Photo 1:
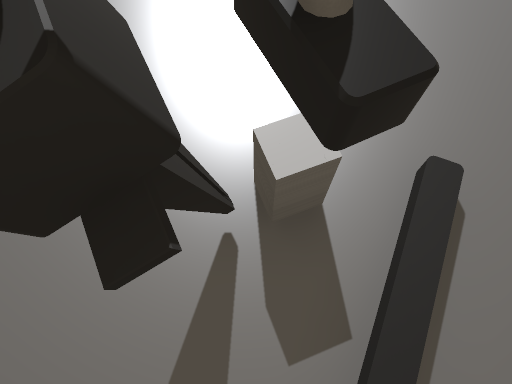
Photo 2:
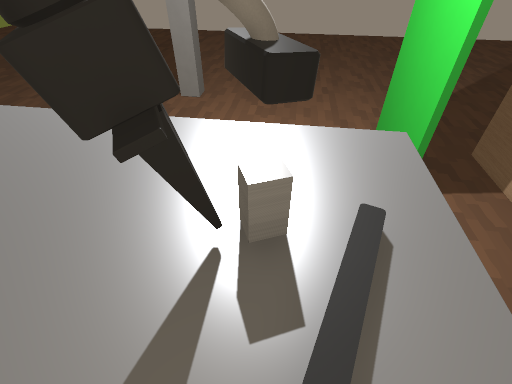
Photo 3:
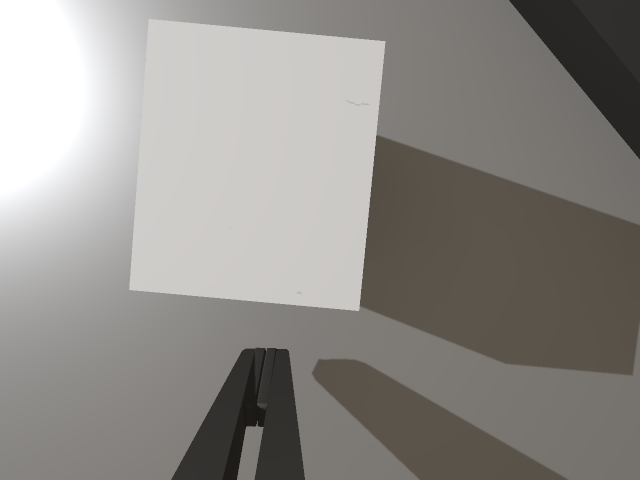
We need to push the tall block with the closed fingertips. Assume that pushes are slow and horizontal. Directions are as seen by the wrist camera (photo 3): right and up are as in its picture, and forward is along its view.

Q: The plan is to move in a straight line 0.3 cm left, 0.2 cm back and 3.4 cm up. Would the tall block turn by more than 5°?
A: Yes.

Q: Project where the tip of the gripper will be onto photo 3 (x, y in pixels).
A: (252, 207)

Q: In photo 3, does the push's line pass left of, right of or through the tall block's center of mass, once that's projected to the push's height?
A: Left of it

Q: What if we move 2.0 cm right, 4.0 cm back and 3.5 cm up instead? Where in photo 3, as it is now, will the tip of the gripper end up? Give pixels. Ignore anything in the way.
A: (374, 186)
